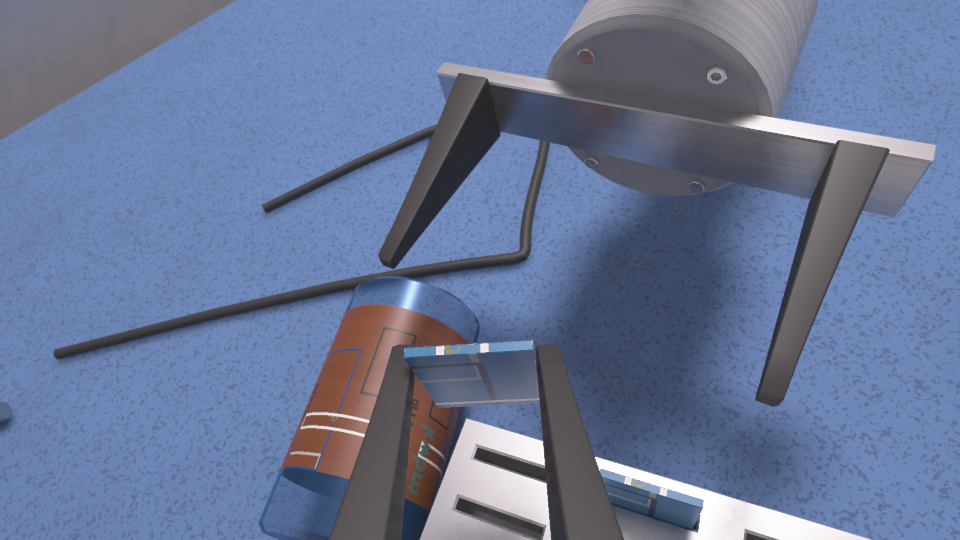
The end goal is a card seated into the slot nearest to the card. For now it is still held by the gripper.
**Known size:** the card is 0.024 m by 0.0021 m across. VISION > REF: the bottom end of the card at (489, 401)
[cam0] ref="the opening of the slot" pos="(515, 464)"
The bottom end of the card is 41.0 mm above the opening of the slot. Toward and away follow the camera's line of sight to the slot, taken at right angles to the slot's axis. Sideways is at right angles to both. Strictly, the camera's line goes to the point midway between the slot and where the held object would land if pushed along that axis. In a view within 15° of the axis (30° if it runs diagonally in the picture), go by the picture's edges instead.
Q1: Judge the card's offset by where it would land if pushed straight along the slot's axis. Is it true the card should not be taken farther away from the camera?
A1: Yes
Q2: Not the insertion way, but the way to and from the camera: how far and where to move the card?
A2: 2.2 mm closer to the camera
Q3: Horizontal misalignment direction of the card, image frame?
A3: right
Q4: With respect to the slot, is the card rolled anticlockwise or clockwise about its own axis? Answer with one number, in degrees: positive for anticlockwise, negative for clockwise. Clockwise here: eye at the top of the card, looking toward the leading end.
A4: 20
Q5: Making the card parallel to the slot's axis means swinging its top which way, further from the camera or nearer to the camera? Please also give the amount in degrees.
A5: 6° further
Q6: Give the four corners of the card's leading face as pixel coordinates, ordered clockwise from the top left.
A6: (439, 399), (541, 394), (541, 403), (438, 408)
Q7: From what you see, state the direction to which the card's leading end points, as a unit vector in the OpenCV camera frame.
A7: [0.15, 0.49, 0.86]
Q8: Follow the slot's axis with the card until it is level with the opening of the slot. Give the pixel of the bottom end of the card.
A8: (515, 455)
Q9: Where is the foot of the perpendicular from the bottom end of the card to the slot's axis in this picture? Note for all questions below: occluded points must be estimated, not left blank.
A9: (489, 411)
